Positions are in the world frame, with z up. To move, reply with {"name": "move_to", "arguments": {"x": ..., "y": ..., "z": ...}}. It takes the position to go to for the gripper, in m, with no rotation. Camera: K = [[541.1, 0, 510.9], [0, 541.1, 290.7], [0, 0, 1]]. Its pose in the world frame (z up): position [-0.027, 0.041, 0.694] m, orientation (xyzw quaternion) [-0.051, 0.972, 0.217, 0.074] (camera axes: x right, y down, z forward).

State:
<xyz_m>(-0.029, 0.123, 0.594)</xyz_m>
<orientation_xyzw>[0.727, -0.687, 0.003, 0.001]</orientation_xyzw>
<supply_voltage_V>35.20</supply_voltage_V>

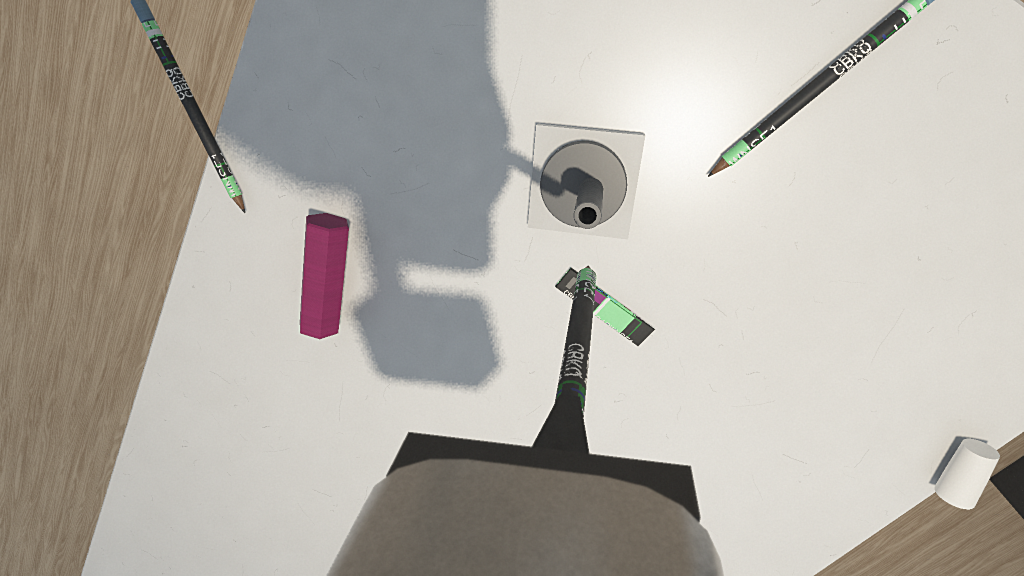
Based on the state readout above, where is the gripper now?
(-0.029, 0.123, 0.594)

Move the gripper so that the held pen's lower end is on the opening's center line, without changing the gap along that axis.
{"name": "move_to", "arguments": {"x": -0.026, "y": 0.113, "z": 0.594}}

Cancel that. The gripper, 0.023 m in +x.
{"name": "move_to", "arguments": {"x": -0.006, "y": 0.123, "z": 0.594}}
